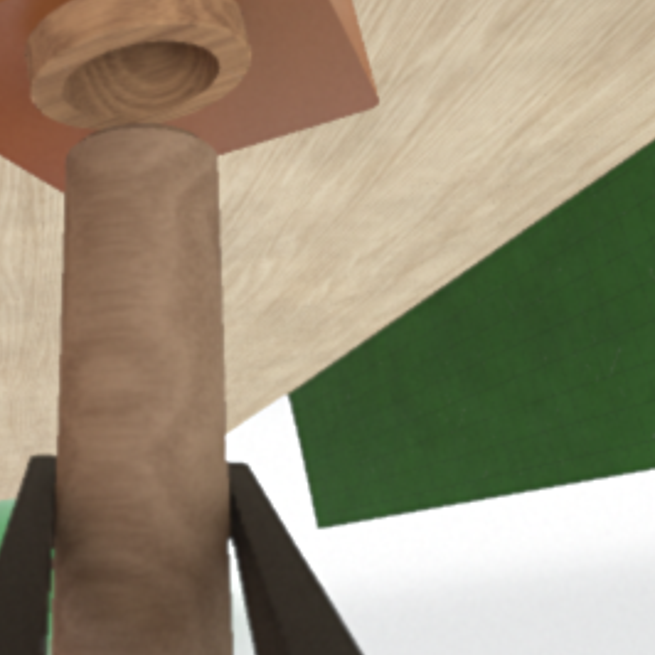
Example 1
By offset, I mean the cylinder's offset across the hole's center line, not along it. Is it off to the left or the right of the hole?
left

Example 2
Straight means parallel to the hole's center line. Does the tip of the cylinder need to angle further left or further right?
Further left

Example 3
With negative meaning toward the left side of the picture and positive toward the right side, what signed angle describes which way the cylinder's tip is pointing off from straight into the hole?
+9.0°

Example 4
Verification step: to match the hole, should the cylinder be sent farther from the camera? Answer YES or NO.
NO

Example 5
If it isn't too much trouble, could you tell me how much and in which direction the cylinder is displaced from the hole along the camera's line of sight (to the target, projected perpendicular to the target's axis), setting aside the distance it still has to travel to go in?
9.8 mm away from the camera

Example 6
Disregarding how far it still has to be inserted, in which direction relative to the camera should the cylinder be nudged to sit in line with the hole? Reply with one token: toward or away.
toward

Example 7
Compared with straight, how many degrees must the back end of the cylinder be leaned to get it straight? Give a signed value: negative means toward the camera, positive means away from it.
+3.4°

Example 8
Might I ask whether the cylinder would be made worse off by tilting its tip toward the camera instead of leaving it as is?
No
